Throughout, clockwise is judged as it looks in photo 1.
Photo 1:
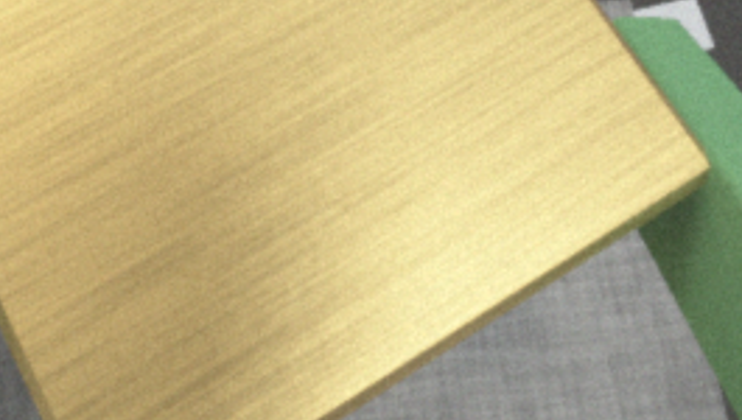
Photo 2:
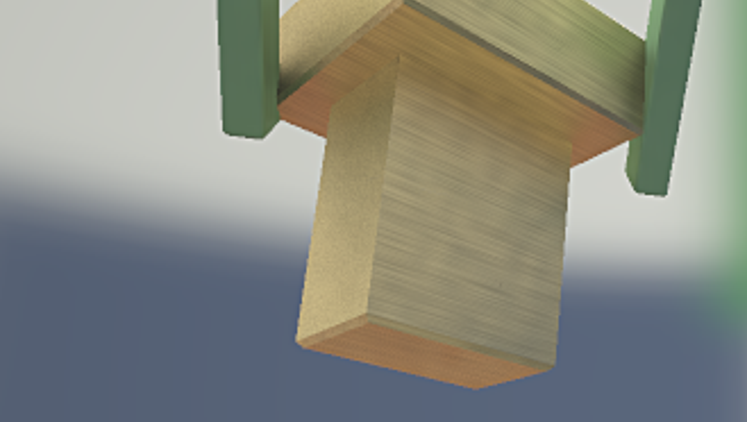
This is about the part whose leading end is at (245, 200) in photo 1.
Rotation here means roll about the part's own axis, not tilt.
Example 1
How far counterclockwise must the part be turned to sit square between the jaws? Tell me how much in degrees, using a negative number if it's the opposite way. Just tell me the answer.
-31
